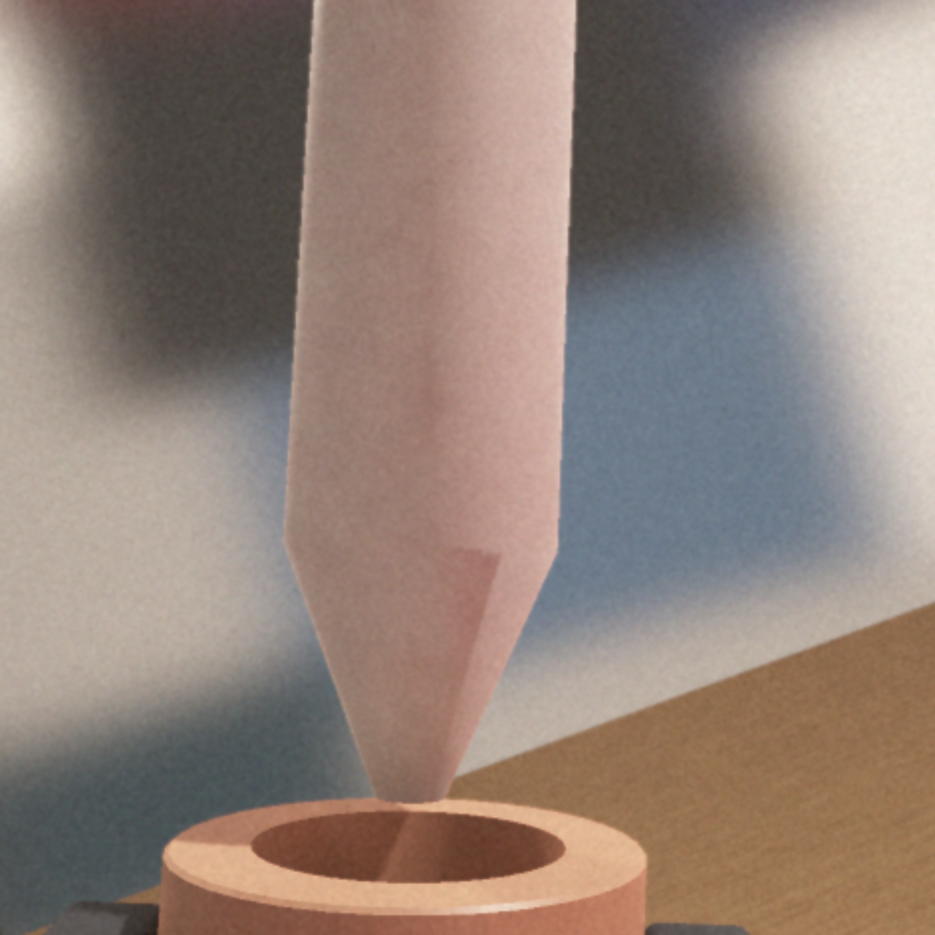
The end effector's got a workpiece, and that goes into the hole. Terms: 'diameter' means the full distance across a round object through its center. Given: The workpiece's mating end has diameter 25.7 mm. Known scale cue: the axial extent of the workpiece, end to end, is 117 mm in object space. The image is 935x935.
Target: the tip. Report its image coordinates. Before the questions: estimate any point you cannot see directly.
(410, 797)

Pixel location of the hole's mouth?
(410, 842)

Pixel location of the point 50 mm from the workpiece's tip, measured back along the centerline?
(434, 269)

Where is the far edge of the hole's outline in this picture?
(411, 811)

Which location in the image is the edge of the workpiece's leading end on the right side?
(444, 797)

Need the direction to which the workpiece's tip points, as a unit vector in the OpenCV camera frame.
[-0.04, 0.99, -0.10]

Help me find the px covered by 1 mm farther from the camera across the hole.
2.6

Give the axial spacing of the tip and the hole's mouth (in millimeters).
2.6 mm

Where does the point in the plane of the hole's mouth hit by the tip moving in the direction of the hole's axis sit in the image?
(408, 826)

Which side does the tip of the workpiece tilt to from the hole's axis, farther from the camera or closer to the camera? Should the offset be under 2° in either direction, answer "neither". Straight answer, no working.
neither

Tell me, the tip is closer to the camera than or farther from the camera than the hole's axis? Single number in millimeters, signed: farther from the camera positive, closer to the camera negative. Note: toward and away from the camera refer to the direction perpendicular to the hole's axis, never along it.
6.6

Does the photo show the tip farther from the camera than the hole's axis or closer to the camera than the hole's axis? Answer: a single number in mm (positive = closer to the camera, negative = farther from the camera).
-6.6

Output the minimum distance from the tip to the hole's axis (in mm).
6.6 mm
